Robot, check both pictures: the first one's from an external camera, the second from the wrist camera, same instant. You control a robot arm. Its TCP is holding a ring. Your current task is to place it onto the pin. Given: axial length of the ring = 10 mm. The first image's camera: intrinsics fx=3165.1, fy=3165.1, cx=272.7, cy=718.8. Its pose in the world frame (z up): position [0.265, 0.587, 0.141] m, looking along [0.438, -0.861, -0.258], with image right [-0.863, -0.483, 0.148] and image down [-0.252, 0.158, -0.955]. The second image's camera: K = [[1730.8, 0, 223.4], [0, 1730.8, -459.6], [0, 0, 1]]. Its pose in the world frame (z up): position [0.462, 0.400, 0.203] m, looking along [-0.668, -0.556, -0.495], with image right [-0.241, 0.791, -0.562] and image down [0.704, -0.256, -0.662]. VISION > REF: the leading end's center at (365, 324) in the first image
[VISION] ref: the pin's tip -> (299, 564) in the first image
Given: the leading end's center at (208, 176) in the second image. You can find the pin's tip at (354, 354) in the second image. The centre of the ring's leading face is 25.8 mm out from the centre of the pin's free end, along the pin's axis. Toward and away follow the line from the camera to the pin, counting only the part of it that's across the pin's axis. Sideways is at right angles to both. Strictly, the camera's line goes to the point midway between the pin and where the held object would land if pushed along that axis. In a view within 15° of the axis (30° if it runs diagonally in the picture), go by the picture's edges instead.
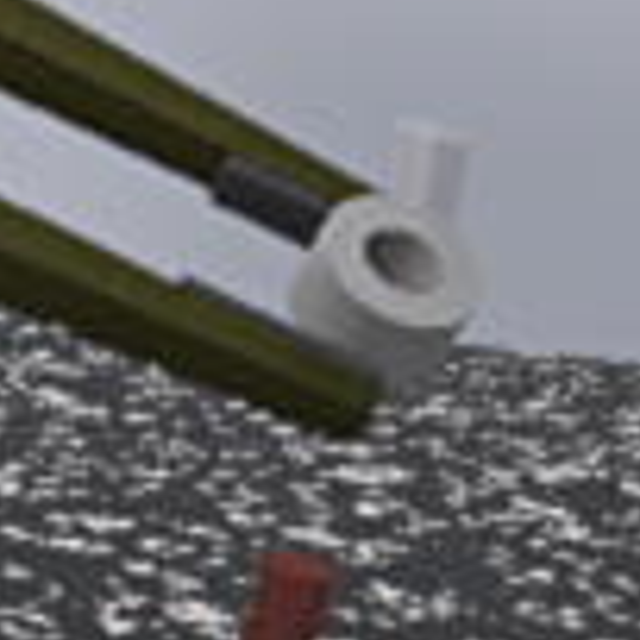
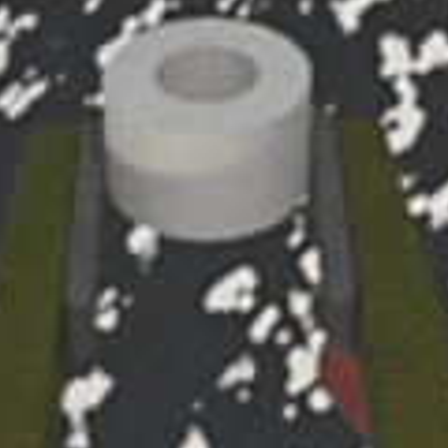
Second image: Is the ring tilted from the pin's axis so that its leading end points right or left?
Left
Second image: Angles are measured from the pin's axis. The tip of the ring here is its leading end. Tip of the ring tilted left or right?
Left
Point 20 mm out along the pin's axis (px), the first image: (350, 379)
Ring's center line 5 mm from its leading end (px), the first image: (385, 291)
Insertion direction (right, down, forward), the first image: [-0.25, 0.90, 0.34]
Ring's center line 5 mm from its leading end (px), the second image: (207, 123)
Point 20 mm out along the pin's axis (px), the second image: (243, 218)
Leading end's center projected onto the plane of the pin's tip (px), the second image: (354, 354)
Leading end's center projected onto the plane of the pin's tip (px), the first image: (299, 564)
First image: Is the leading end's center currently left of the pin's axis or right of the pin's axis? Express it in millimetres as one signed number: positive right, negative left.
0.0
